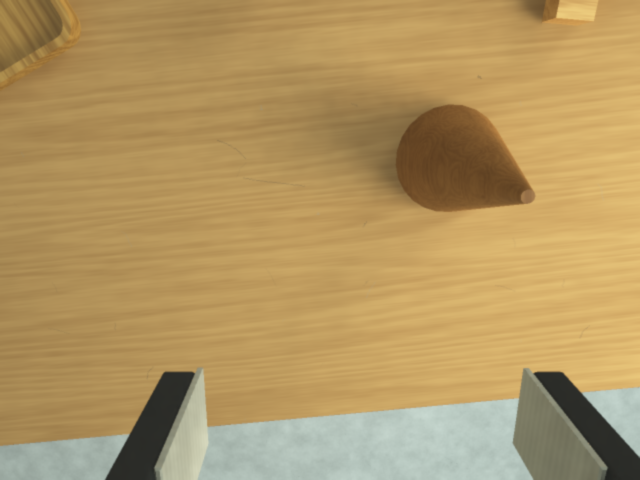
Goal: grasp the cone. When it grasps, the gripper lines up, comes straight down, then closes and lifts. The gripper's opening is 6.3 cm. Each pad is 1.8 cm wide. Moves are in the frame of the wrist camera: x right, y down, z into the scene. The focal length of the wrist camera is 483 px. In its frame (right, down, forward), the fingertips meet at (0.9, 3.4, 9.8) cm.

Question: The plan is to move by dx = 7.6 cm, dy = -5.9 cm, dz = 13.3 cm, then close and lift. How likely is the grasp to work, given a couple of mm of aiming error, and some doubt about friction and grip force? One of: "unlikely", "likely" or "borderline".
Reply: likely

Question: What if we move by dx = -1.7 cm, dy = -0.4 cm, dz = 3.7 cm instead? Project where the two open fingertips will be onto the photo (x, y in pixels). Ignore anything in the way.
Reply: (175, 345) and (401, 345)

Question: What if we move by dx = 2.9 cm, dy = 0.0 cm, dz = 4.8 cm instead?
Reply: (340, 351) and (548, 351)
